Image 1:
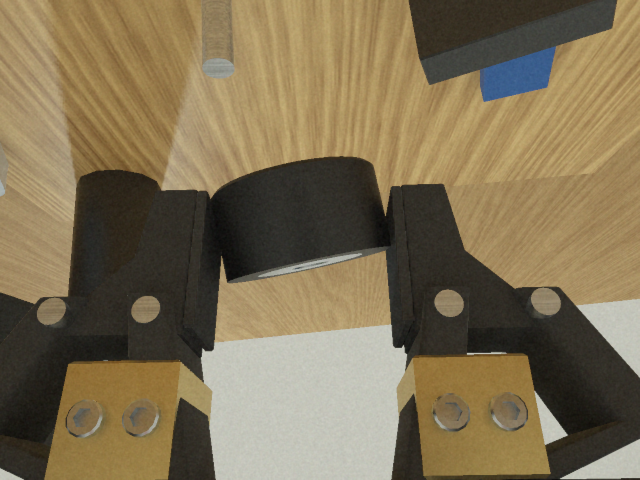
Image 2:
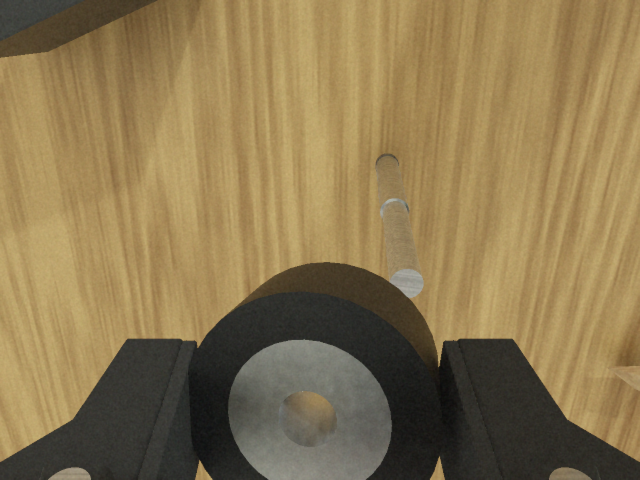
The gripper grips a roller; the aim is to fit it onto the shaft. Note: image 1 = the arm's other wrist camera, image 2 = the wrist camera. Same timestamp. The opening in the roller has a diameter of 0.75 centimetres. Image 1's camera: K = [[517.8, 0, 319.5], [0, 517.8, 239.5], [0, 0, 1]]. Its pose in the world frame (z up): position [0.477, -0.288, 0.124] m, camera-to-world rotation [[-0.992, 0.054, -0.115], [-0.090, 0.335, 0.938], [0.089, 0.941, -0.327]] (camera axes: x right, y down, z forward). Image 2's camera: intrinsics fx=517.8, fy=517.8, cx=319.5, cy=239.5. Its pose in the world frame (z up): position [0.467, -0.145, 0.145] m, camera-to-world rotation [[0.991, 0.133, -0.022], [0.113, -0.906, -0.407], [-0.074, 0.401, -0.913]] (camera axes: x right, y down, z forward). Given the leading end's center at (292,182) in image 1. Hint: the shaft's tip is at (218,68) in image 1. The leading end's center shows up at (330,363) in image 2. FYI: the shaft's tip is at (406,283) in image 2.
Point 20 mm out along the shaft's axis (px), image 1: (221,150)
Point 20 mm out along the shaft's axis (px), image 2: (415,340)
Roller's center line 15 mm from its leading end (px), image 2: (310,411)
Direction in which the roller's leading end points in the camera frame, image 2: [0.19, -0.18, 0.97]
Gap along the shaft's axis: 28.2 mm
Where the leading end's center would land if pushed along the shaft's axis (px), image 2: (338,278)
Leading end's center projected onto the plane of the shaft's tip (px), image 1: (283,64)
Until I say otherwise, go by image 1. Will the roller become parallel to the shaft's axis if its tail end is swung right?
No
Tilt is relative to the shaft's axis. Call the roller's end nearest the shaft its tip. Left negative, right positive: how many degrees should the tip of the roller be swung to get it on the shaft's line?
8°
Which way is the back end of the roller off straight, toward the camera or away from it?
Away from the camera, by 12°.
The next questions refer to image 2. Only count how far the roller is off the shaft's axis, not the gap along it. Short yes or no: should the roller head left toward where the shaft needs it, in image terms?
No
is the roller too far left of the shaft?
yes
